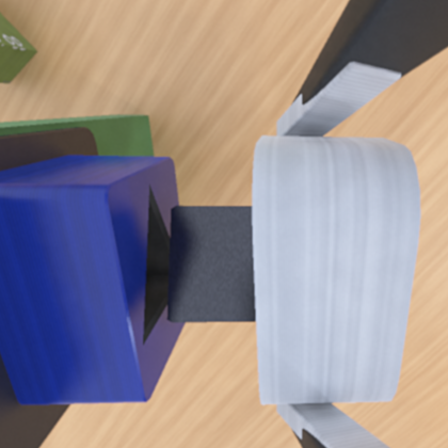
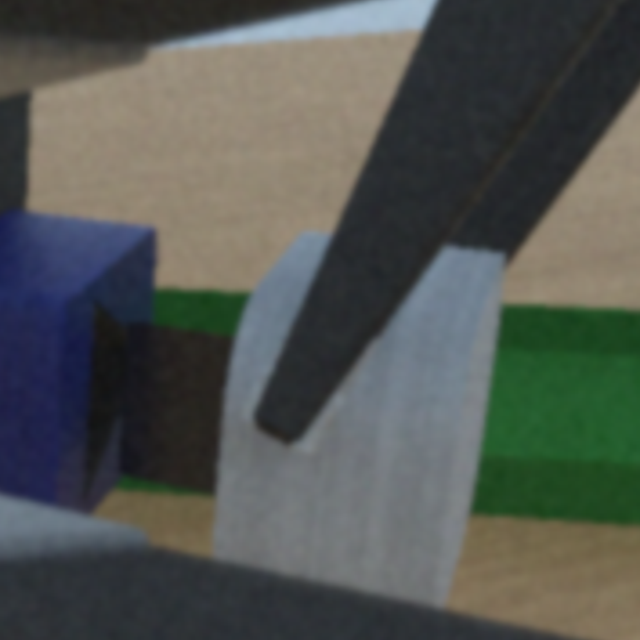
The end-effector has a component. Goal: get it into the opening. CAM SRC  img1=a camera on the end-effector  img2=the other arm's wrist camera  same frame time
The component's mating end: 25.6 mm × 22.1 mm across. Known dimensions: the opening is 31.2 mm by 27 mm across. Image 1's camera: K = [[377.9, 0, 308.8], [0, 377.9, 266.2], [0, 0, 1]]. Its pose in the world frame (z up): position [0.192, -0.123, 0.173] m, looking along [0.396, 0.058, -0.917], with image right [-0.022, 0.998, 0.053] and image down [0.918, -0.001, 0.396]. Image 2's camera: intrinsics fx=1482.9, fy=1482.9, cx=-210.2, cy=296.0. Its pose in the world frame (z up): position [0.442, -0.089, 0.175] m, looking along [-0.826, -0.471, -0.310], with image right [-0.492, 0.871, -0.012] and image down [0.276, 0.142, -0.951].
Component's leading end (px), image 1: (178, 267)
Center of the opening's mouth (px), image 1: (161, 268)
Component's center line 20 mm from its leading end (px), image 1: (263, 266)
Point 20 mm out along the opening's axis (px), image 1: (246, 268)
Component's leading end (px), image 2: (136, 383)
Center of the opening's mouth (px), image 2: (108, 385)
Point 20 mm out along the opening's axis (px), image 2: (237, 407)
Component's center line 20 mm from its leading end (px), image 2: (266, 405)
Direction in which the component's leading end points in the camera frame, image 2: [-0.87, -0.14, 0.47]
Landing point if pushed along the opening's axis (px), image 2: (110, 378)
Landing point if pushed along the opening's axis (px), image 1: (160, 267)
